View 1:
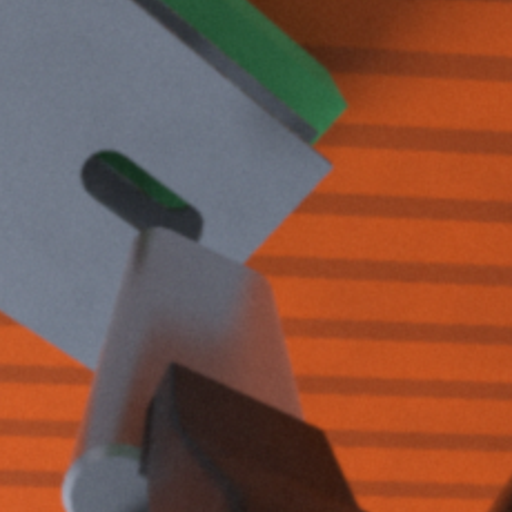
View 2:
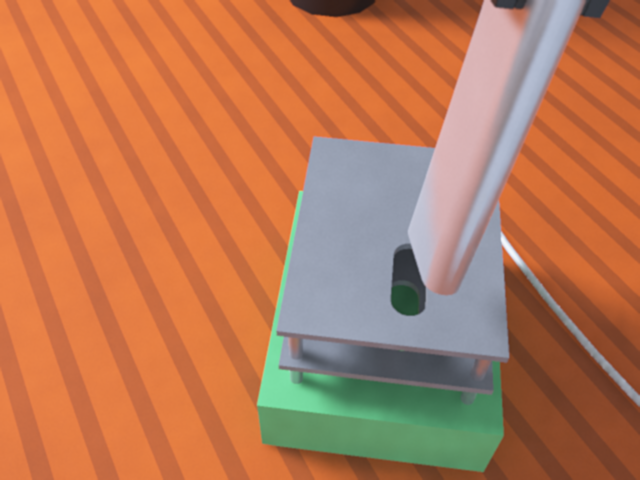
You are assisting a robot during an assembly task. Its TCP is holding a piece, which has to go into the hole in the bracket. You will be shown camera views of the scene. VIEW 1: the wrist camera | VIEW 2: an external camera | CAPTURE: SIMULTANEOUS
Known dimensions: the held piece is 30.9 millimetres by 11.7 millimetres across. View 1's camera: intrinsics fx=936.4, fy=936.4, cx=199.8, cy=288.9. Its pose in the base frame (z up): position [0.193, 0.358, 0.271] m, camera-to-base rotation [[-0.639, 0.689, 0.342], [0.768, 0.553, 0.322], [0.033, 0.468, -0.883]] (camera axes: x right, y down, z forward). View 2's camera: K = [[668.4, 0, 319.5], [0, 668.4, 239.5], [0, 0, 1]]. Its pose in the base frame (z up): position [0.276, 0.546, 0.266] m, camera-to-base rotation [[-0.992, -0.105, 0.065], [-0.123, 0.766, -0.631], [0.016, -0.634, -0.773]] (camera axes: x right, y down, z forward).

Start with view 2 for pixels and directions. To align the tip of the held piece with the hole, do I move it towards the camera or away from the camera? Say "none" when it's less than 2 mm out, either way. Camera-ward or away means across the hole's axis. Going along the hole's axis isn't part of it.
away
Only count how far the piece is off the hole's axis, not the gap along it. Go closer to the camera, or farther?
Farther.
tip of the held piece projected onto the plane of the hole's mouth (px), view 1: [197, 220]
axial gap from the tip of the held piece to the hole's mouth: 27.1 mm
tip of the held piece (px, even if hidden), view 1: [201, 275]
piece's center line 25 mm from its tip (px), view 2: [456, 197]
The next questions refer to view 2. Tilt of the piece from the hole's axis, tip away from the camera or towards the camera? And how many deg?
9° towards
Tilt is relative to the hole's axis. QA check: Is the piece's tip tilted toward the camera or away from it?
The tip is tilted 9° toward the camera.
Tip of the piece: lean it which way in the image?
Right
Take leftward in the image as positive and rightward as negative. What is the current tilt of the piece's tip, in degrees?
6°
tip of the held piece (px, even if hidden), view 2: [432, 259]
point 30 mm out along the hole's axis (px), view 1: [140, 262]
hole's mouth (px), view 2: [409, 278]
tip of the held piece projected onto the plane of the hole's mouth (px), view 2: [420, 308]
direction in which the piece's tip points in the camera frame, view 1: [0.00, -0.30, 0.95]
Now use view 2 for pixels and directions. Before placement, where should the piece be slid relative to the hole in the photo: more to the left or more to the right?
It should be slid more to the left.
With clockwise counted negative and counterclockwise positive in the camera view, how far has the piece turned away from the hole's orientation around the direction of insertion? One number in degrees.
+13°
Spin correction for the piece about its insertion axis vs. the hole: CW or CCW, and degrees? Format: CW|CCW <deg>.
CW 13
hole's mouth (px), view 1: [143, 202]
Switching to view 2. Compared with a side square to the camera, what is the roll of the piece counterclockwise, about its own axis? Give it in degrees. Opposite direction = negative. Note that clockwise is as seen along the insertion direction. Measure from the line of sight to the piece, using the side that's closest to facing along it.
28
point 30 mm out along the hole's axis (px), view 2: [421, 222]
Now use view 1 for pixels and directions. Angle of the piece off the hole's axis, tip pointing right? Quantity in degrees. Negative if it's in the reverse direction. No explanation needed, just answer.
2
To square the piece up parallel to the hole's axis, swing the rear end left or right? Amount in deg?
2° right
